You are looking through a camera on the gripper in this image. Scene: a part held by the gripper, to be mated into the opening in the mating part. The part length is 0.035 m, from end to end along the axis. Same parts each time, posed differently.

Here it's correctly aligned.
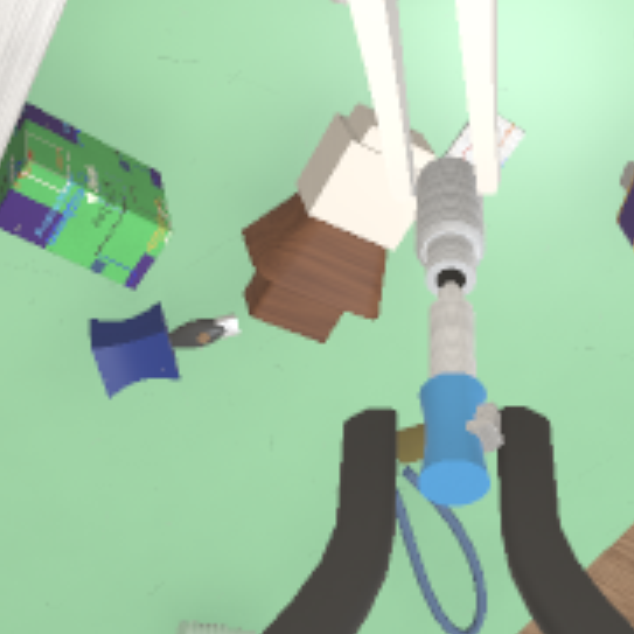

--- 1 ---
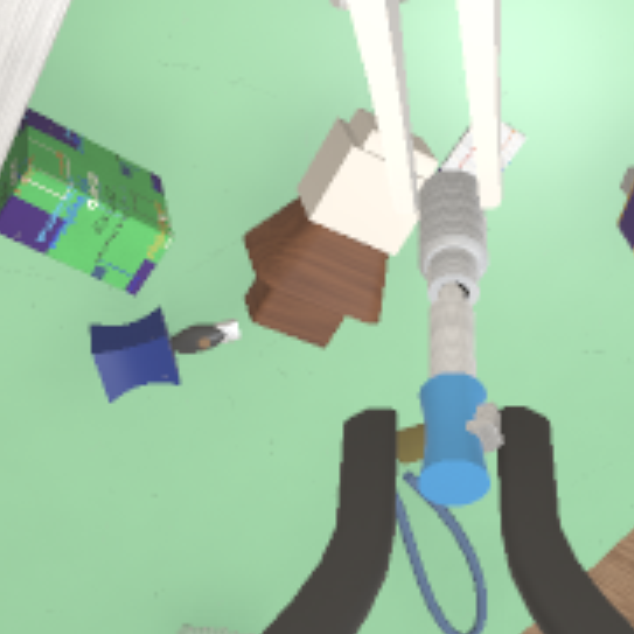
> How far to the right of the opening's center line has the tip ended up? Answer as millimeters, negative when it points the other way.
0
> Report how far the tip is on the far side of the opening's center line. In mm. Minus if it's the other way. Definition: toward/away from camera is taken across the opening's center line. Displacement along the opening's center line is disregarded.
-1
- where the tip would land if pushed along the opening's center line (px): (450, 287)
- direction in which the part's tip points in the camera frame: [0.01, -0.70, 0.71]

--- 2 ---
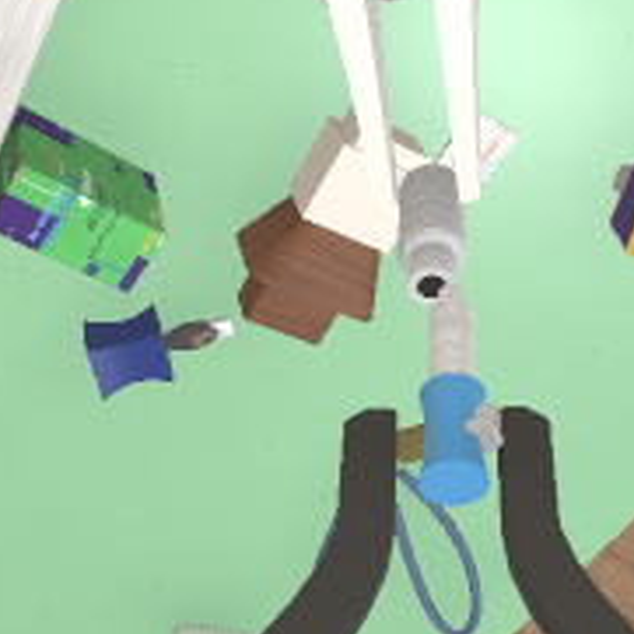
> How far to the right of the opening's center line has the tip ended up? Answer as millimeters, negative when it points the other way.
+3
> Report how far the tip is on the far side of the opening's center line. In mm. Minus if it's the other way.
-2
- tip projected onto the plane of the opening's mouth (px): (450, 278)
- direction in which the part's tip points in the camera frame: [0.01, -0.70, 0.71]

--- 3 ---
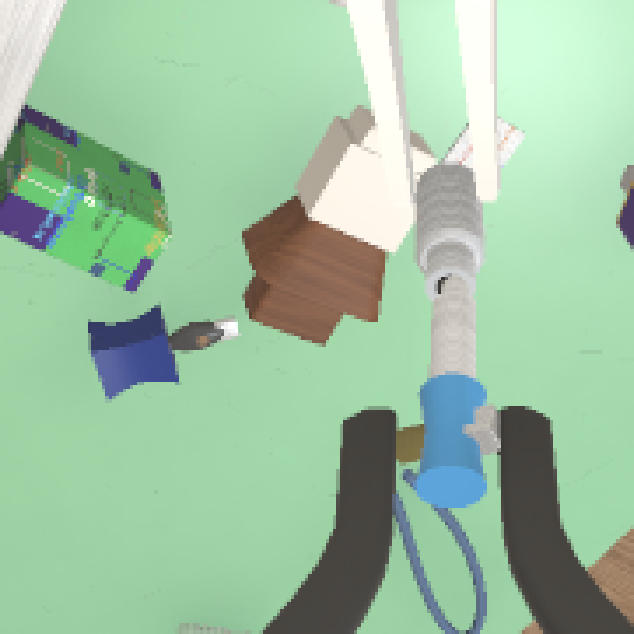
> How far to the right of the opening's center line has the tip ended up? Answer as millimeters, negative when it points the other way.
+1
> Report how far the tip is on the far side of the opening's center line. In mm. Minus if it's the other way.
-1
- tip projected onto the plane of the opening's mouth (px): (455, 280)
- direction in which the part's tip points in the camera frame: [0.03, -0.74, 0.67]

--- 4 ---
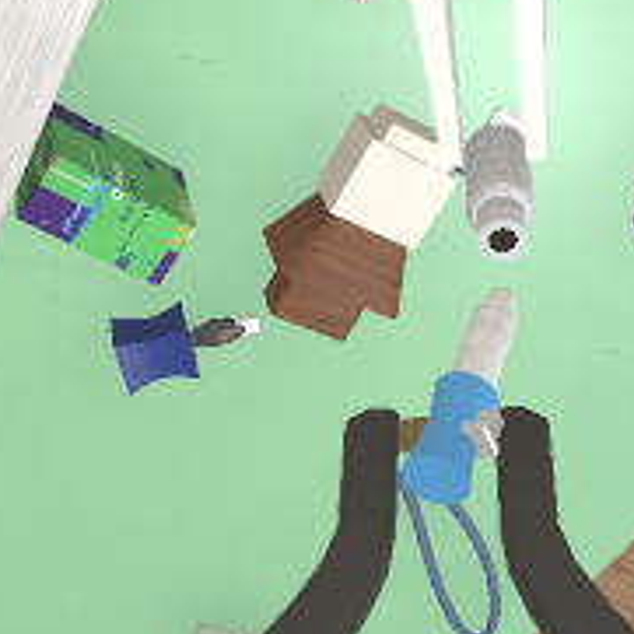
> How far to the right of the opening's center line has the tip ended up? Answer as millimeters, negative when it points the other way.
0
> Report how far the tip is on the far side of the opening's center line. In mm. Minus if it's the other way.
+2
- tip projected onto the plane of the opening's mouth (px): (501, 253)
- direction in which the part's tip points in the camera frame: [0.28, -0.67, 0.69]

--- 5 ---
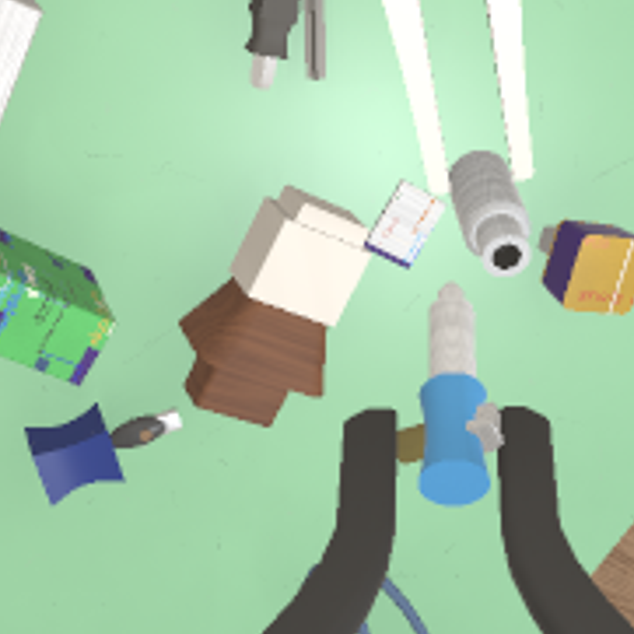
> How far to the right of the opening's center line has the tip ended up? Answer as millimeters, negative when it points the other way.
-9
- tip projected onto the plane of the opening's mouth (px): (444, 264)
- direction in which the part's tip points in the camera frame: [0.01, -0.70, 0.71]

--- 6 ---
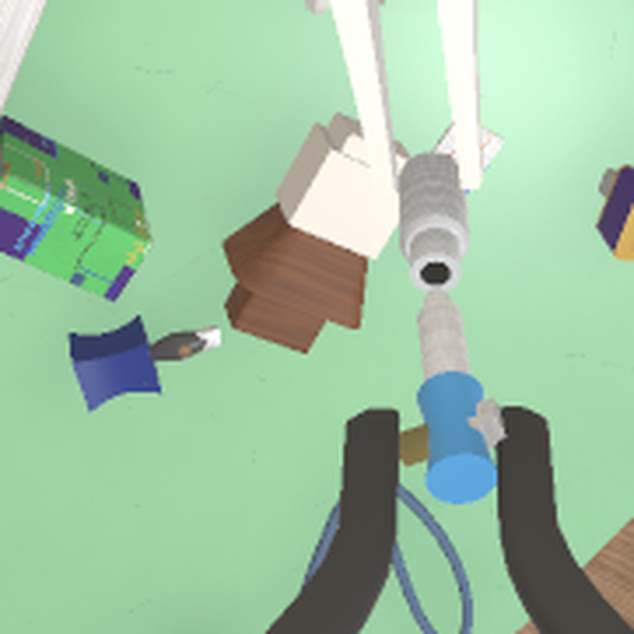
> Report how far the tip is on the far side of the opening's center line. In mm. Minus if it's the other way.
+2
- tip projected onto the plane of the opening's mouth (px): (435, 287)
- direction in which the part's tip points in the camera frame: [-0.08, -0.66, 0.75]

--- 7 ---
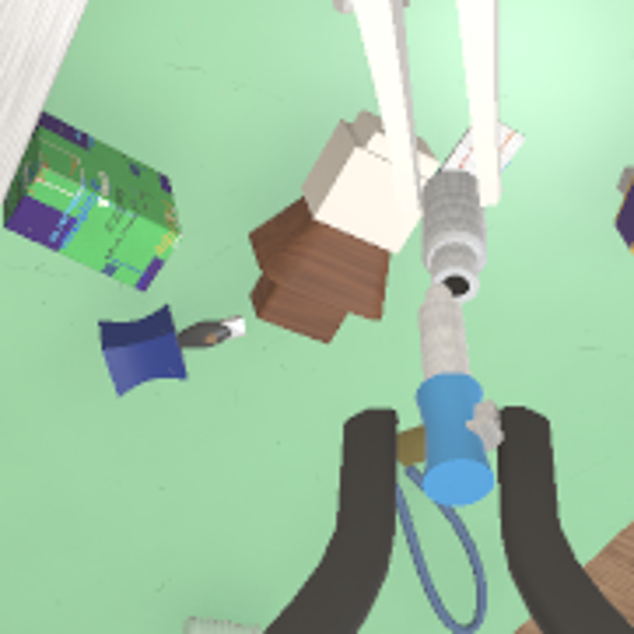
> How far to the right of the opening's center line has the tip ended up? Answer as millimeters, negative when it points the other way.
-3
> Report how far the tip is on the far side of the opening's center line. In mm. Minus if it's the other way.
-8
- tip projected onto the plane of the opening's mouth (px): (437, 245)
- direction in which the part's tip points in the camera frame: [-0.06, -0.70, 0.71]
